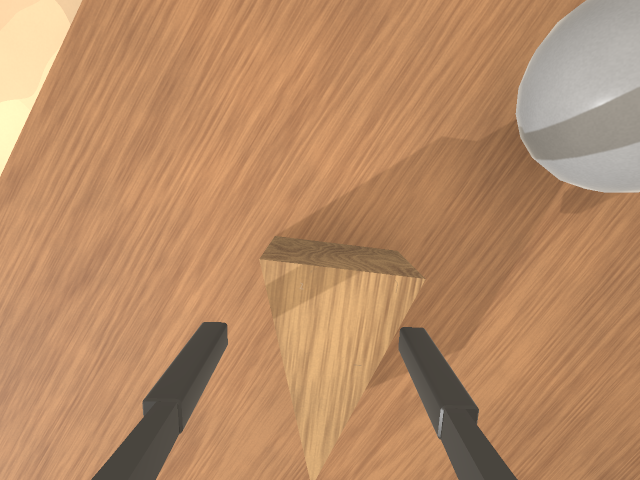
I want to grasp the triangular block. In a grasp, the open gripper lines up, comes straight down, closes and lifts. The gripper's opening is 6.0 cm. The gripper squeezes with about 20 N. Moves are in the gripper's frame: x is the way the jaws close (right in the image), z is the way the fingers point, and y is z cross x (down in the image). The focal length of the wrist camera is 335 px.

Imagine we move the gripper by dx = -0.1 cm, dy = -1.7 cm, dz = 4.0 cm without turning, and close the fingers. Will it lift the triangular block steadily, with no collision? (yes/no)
no
